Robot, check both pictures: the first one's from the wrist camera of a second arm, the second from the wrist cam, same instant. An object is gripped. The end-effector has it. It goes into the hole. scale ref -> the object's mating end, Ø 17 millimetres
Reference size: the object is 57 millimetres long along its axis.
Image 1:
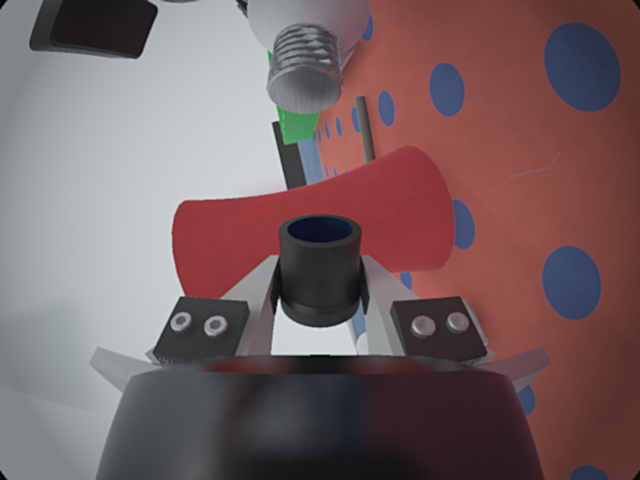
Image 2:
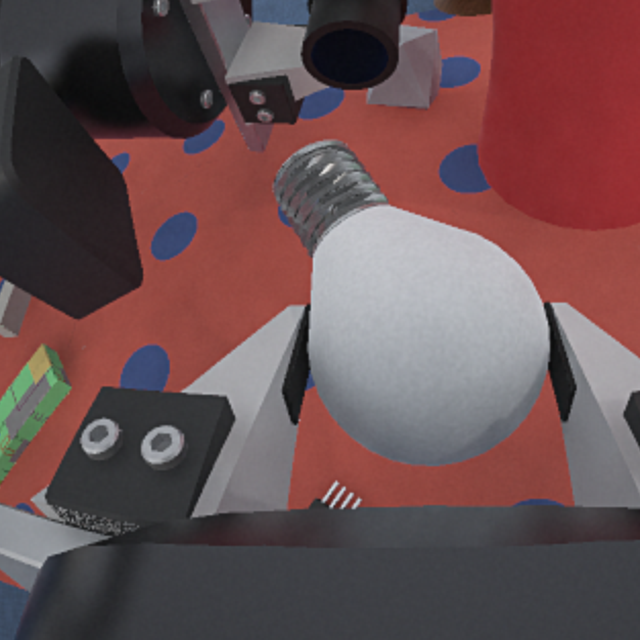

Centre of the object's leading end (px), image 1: (304, 93)
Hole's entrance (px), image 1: (319, 228)
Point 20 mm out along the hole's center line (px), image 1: (319, 151)
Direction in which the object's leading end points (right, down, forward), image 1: [0.00, 0.99, -0.12]
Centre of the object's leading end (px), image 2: (312, 172)
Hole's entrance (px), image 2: (349, 57)
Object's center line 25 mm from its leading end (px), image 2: (382, 277)
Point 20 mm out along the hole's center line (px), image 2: (340, 124)
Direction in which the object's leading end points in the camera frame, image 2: [-0.56, -0.77, 0.29]
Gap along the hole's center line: 33.8 mm
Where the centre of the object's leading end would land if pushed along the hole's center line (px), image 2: (331, 47)
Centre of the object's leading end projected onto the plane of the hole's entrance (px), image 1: (306, 233)

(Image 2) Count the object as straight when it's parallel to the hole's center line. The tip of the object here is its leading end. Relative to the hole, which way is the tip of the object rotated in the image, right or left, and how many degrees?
Left, 32 degrees

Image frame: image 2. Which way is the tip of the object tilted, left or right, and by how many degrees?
Left, 32 degrees

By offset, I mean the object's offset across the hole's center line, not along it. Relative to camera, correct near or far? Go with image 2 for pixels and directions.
Far

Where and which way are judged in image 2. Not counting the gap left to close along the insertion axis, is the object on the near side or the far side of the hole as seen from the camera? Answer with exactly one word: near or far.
near

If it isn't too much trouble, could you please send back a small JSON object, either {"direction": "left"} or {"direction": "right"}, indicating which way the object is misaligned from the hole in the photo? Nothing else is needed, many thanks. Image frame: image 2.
{"direction": "left"}

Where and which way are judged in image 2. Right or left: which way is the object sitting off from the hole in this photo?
left
